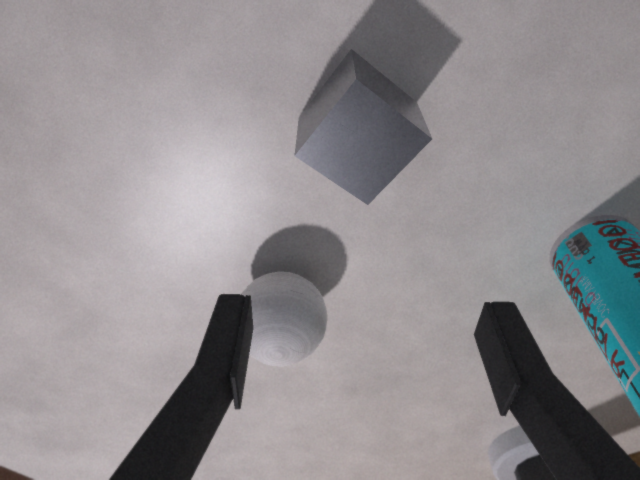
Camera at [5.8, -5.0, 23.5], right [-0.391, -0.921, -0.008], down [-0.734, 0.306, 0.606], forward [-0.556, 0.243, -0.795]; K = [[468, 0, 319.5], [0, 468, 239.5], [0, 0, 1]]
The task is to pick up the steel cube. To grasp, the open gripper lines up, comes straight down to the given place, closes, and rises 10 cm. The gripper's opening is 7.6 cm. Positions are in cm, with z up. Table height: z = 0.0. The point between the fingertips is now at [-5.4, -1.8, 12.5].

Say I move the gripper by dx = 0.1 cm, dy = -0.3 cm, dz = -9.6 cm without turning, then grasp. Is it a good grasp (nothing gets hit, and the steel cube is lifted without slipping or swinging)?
No.

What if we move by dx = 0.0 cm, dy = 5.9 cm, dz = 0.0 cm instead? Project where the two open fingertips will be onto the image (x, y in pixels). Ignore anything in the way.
[110, 355] and [318, 360]

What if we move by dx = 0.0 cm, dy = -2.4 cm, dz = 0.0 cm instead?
[319, 291] and [553, 298]

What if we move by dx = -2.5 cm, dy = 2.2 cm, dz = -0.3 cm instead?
[234, 364] and [433, 369]

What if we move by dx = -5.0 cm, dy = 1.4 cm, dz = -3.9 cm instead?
[286, 328] and [448, 332]

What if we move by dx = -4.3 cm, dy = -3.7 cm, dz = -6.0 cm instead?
[382, 256] and [543, 261]

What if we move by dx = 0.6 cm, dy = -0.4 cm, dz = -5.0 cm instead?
[268, 211] and [453, 217]

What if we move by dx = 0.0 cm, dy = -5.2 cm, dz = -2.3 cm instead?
[393, 222] and [610, 228]

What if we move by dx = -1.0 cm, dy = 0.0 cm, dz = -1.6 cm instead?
[270, 297] and [472, 302]
